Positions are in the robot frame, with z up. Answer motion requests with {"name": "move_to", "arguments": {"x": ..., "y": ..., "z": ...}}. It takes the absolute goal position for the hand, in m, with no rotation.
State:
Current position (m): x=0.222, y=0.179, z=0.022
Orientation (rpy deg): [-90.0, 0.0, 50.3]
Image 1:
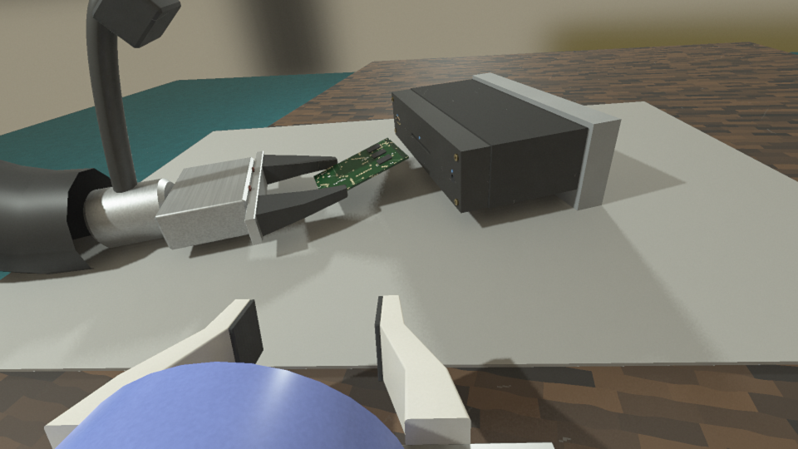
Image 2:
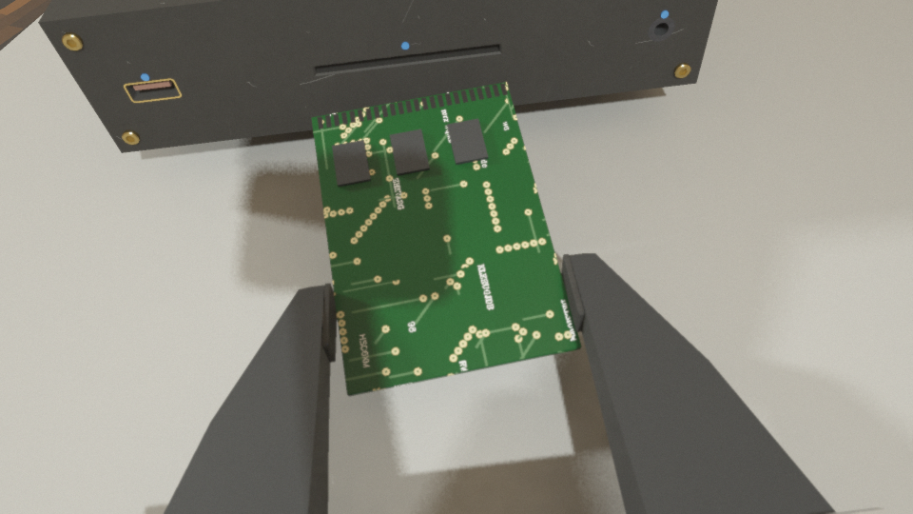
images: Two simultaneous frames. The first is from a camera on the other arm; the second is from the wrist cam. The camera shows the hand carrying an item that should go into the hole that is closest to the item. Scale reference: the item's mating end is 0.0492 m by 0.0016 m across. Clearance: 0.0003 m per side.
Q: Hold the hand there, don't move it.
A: {"name": "move_to", "arguments": {"x": 0.222, "y": 0.179, "z": 0.022}}
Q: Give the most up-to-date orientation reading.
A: [-90.0, 0.0, 50.3]
